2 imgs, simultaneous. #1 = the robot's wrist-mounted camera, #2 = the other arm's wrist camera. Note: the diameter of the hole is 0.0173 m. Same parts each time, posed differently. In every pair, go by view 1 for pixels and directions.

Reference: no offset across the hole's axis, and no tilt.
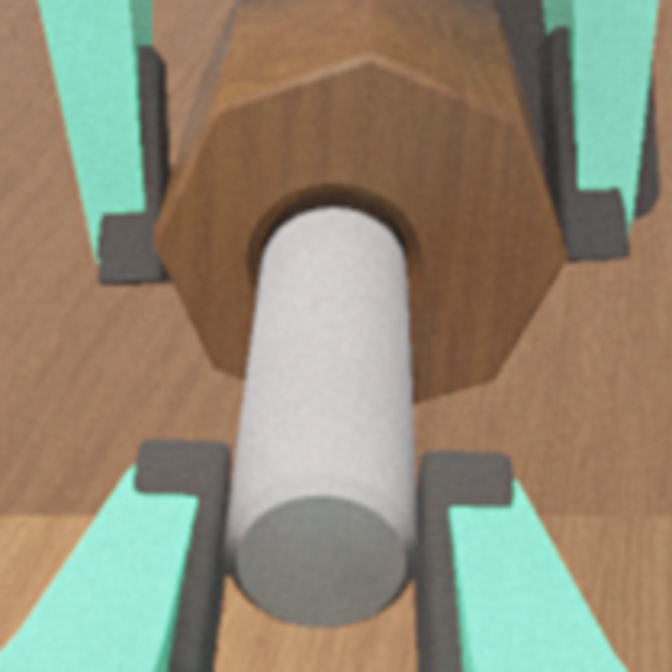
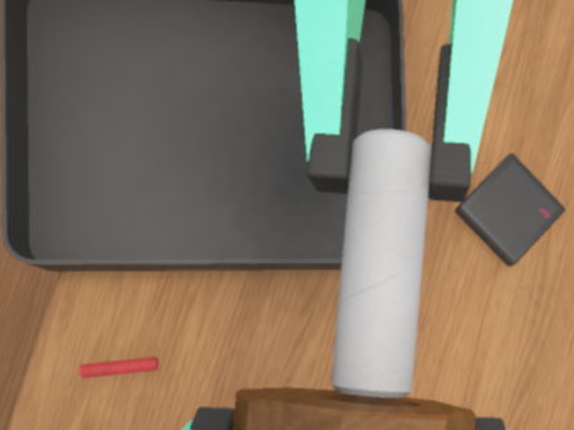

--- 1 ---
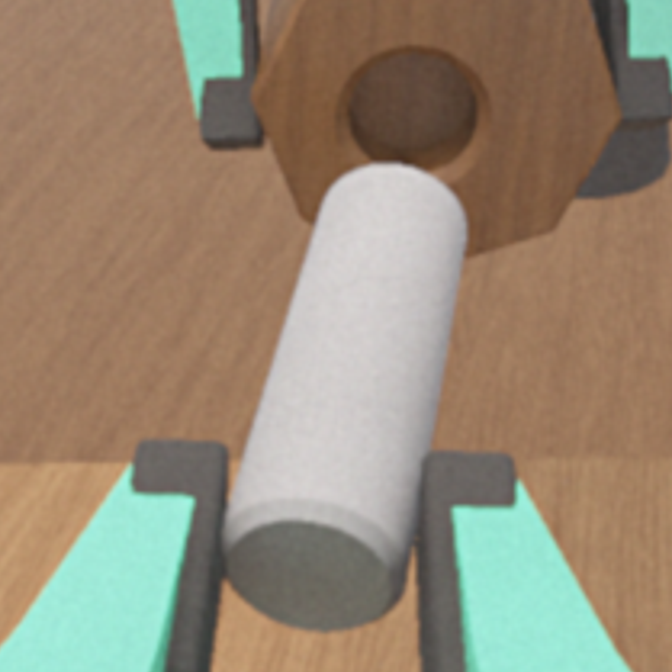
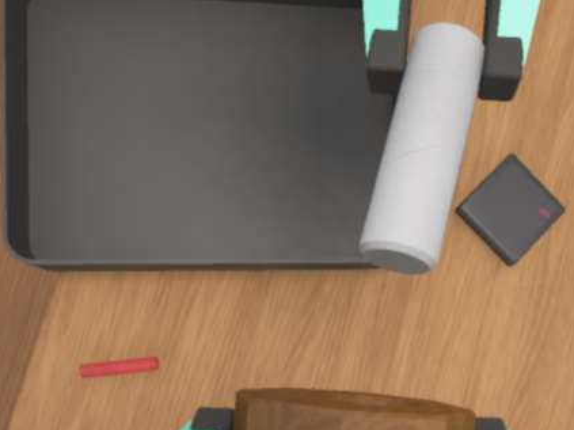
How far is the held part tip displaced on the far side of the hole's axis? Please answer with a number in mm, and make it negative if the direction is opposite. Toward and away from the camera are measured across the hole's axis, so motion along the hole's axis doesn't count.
0
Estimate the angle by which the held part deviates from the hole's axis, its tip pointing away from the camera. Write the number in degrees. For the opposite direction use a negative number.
-9
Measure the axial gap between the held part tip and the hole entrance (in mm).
29 mm

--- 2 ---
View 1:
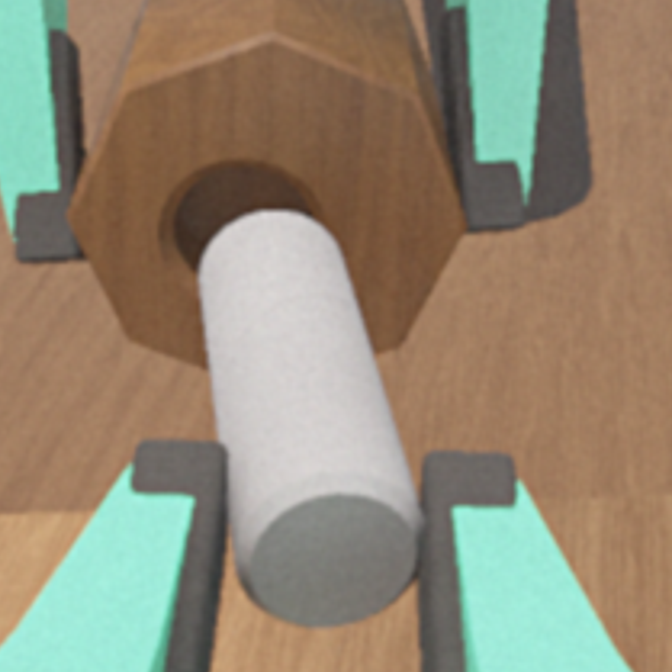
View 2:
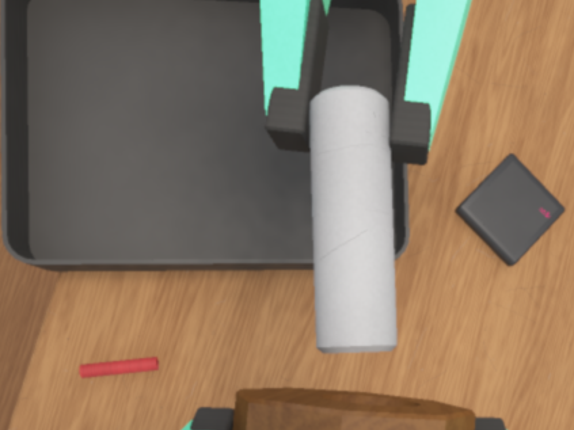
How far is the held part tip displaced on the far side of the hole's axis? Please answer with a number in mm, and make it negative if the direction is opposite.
0
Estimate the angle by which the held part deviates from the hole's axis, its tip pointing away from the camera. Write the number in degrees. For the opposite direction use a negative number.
1
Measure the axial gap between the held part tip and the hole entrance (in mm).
10 mm

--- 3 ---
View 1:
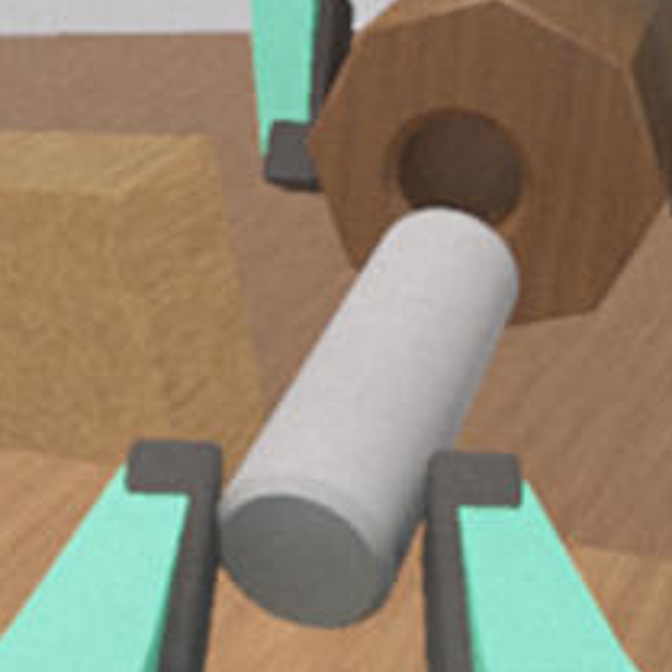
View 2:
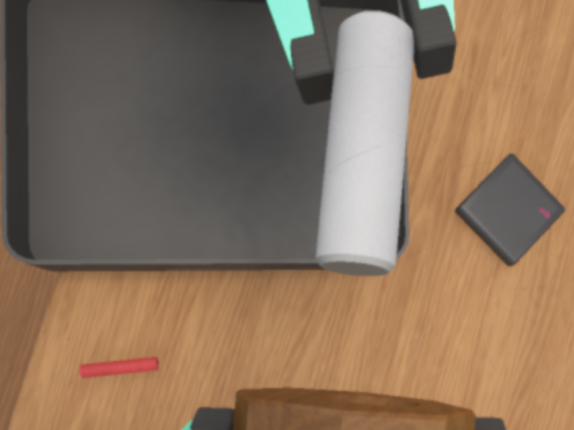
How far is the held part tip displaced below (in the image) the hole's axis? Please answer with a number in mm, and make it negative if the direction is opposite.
0
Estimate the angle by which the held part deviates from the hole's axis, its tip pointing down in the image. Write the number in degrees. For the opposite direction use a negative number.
-4
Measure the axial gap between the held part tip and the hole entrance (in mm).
27 mm

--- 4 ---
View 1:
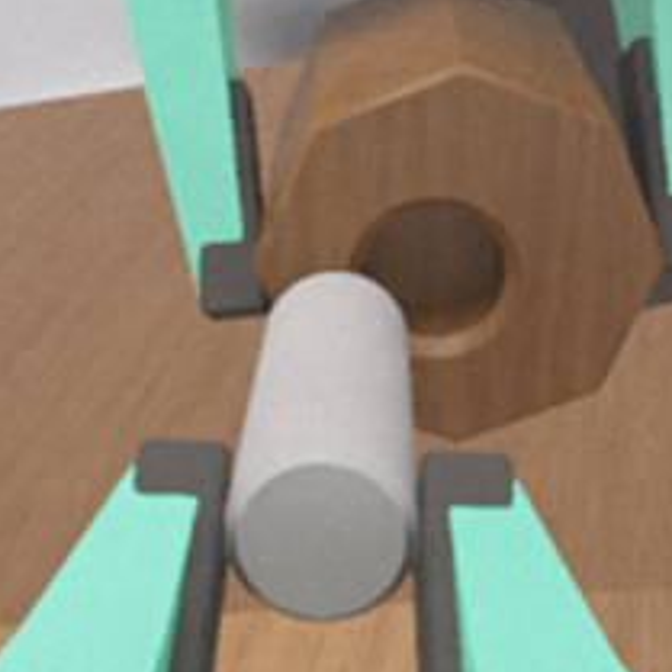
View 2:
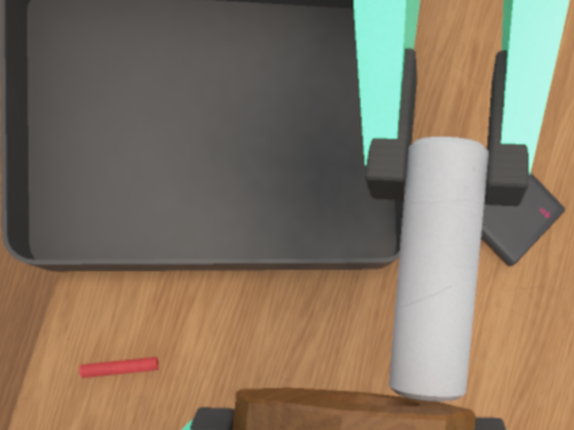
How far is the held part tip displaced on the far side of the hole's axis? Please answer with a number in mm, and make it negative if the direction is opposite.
6
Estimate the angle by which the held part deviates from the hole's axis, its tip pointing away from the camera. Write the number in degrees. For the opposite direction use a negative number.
7
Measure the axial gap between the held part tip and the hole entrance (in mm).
2 mm

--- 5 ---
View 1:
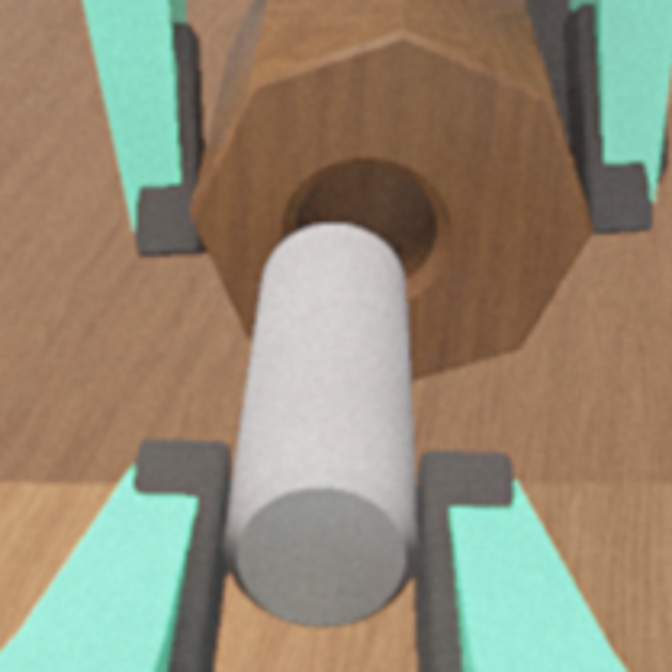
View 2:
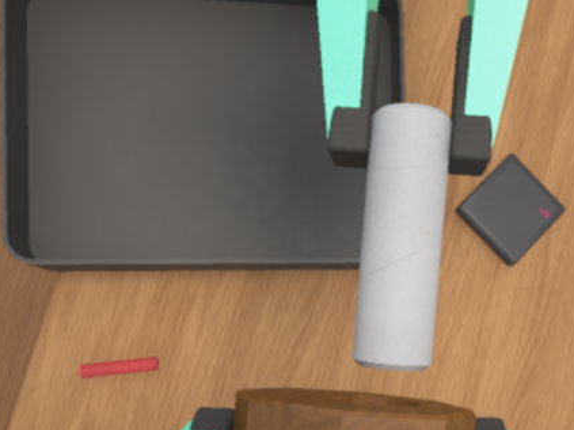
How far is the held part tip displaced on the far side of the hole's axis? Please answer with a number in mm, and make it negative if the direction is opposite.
3
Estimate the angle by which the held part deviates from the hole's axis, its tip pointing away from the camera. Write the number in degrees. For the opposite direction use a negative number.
4
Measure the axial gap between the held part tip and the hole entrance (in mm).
7 mm
